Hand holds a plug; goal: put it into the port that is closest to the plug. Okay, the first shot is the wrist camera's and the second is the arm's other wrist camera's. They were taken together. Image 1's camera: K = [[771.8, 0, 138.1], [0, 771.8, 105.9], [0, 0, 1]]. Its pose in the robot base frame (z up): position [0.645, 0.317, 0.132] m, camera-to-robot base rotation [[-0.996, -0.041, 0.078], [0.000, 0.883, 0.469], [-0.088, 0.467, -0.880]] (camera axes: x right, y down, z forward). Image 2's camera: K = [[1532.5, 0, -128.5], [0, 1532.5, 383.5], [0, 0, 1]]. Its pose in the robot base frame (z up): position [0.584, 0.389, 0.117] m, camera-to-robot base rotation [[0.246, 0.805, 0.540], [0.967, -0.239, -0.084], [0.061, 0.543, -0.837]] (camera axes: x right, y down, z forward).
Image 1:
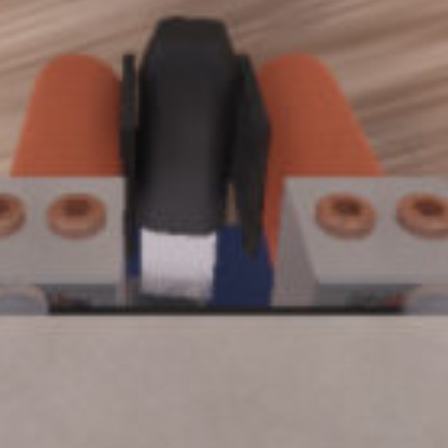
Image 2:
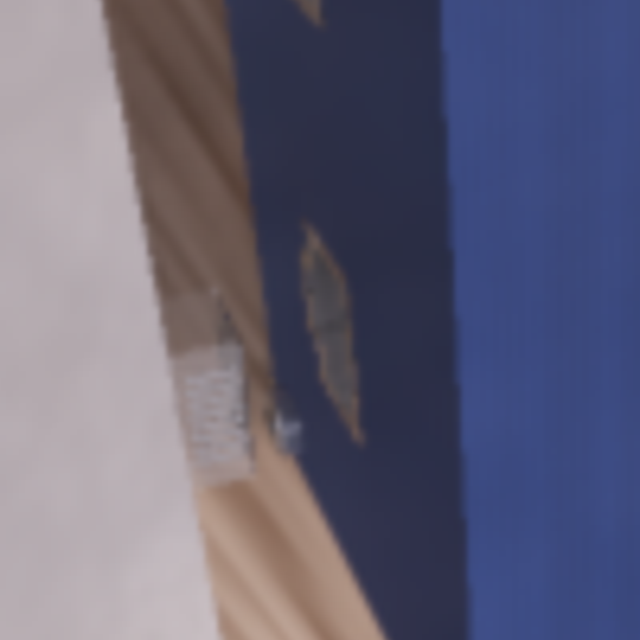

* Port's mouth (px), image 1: (164, 296)
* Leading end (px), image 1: (176, 283)
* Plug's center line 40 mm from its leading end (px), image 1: (188, 71)
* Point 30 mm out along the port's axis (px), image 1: (167, 156)
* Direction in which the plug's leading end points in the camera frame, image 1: [-0.02, 0.88, 0.47]
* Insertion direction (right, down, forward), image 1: [0.00, 0.88, 0.47]
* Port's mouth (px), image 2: (333, 332)
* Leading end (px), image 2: (236, 382)
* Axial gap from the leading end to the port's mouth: 8.5 mm
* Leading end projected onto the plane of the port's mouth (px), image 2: (359, 352)
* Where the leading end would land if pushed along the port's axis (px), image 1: (175, 321)
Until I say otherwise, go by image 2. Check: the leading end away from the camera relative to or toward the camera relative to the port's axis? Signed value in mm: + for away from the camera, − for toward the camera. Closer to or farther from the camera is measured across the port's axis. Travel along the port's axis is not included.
-6.4
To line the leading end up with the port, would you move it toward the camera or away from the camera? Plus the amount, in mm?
Away, 6.4 mm
